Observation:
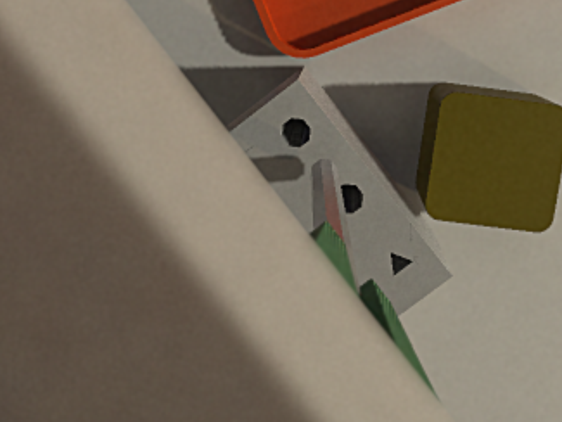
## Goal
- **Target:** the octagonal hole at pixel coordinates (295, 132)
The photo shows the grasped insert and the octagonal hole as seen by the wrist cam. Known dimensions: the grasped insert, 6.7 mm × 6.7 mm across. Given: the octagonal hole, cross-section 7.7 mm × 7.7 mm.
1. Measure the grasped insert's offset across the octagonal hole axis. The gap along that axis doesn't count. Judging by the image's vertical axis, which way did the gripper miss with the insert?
Down
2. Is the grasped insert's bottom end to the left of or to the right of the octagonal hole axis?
right
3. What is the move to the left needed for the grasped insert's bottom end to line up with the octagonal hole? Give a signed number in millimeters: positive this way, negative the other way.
+7.6
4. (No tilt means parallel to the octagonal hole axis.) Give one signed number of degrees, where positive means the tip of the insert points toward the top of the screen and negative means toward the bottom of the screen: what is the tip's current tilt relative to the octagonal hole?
4
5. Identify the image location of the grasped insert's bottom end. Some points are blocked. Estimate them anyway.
(323, 171)
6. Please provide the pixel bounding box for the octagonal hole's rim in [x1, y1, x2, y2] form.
[280, 118, 310, 147]
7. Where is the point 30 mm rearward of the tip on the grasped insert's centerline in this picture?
(328, 211)
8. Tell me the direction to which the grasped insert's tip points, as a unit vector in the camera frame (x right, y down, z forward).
[-0.07, -0.20, 0.98]
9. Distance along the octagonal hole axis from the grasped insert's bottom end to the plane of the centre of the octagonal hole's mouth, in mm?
Unclear when looking along the axis: probably 0 to 19 mm. A look from the side would settle it.
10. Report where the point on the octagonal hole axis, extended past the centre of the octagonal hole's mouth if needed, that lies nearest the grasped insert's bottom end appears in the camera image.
(294, 137)
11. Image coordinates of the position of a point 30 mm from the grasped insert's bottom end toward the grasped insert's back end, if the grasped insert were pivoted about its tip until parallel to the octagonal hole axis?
(322, 202)
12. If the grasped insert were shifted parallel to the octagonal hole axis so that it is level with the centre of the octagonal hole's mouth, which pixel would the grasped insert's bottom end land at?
(324, 166)
